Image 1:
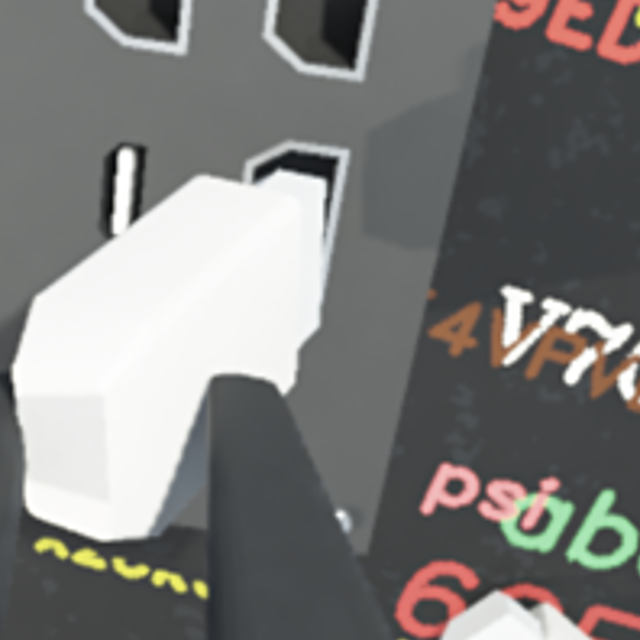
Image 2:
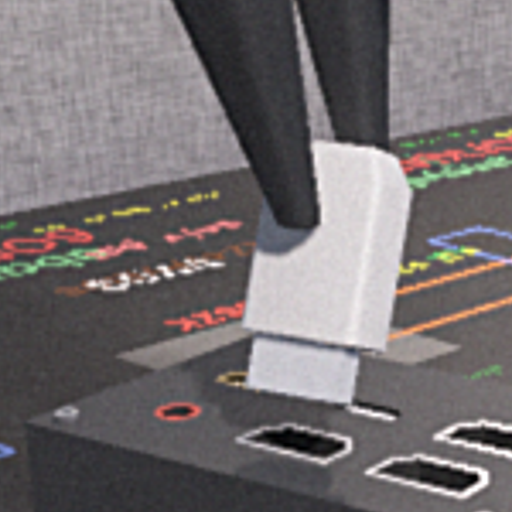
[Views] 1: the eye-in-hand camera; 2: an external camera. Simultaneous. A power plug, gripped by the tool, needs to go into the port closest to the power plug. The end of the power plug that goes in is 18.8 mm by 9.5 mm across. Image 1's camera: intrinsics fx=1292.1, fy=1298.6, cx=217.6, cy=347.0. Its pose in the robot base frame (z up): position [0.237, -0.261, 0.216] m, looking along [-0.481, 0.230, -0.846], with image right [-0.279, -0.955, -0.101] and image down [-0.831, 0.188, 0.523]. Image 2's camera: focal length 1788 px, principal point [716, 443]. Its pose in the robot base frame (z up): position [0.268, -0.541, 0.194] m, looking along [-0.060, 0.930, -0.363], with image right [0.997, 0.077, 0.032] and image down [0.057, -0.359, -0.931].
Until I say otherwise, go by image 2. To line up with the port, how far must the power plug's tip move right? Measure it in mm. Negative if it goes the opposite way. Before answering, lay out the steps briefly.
Tip at [303, 397], port at [300, 441]
Gap along the axis ≈ 9.2 mm
Pushed straight in, it lands at [306, 443]
Its miss has a component of 5.8 px right
Scale that way ≈ 5.48 px/mm
Offset = 5.8 / 5.48 = 1.1 mm
=> -1.1
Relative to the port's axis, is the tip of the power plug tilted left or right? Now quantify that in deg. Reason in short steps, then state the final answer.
Tip at [303, 397]
30 mm back along its center line: [330, 237]
If it were straight, that would be at [295, 239]
The difference has a component of 36.2 px right
At about 5.62 px/mm, that's 36.2 / 5.62 = 6.4 mm
Its rear end leans asin(6.4 / 30) = 12° that way, so its tip points left
=> 12° left
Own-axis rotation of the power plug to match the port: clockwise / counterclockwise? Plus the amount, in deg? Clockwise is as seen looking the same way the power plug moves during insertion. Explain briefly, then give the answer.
Across its tip, its midline runs from [260, 389] to [348, 405]
Matched to the port, that would run from [264, 390] to [344, 404]
So it's rolled about 7° counterclockwise
=> 7° clockwise
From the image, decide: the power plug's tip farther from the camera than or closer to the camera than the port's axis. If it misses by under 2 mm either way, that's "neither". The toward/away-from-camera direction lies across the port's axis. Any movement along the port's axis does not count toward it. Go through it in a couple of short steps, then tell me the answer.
Image 2: tip at [303, 397], port at [300, 441]
Image 1: tip at [285, 245], port at [286, 222]
Let g be the gap along the axis, d the offset away from image 2's camera, and s the offset to the right in image 2
s ≈ 1.1 mm
In image 2 it looks 8.2 mm out along the axis: 0.93 g + 0.36 d = 8.2
In image 1 it looks 0.2 mm across the axis (right is positive): -0.78 d - 0.63 s = 0.2
Solving: g = 9.3 mm, d = -1.1 mm
=> neither
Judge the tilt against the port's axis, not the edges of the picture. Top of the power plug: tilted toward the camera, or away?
Away
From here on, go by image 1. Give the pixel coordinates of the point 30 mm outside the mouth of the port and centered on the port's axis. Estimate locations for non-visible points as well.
[270, 349]
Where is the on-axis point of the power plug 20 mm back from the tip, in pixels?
[204, 321]
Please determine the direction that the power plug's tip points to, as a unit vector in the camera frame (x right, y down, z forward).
[0.47, -0.46, 0.75]
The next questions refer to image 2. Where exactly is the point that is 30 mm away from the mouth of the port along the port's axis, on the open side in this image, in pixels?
[291, 287]
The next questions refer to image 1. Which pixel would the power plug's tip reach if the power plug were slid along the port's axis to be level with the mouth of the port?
[289, 211]
